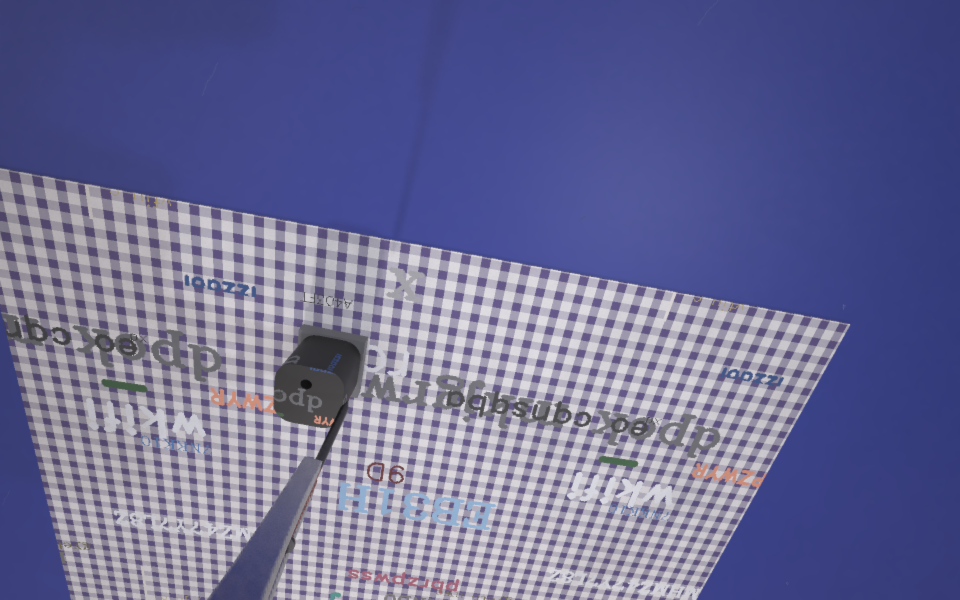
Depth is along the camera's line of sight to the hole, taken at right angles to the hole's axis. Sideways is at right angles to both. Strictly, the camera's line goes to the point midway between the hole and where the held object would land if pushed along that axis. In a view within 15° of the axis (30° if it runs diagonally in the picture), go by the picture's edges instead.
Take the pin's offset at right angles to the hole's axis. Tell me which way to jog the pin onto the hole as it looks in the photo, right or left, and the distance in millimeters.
Left, 20.4 millimeters
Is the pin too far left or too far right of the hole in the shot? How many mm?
Right, 20.4 mm
